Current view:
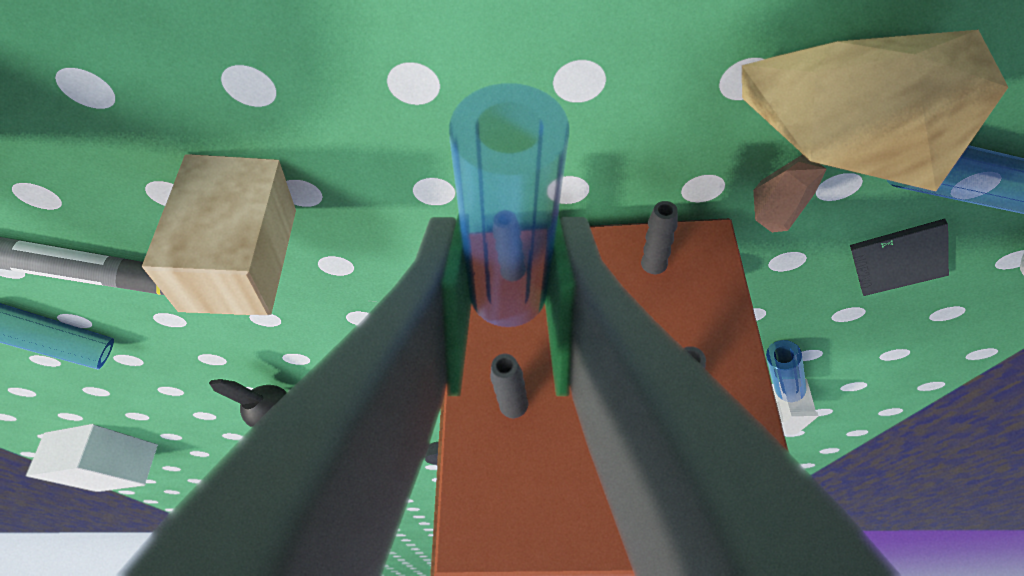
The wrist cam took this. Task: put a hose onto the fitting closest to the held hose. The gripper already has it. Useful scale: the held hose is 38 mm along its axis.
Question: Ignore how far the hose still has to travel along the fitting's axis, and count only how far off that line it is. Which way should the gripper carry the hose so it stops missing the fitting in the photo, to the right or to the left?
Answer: It should carry it to the left.

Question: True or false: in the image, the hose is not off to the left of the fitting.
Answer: True

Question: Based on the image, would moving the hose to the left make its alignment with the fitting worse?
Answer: No

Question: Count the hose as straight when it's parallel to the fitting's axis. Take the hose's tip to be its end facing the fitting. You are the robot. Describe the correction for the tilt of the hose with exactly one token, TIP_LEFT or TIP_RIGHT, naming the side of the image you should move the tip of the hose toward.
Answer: TIP_RIGHT

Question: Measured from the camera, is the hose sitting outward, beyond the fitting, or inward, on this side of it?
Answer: Outward

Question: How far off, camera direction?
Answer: 1.7 mm too far from the camera.

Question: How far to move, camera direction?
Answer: 1.7 mm toward the camera.

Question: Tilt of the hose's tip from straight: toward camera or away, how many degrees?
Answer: Away, 4.9°

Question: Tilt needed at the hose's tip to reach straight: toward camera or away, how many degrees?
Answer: Toward, 4.9°

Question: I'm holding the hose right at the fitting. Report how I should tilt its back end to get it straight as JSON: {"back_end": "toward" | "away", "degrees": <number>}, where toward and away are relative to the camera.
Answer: {"back_end": "away", "degrees": 4.9}
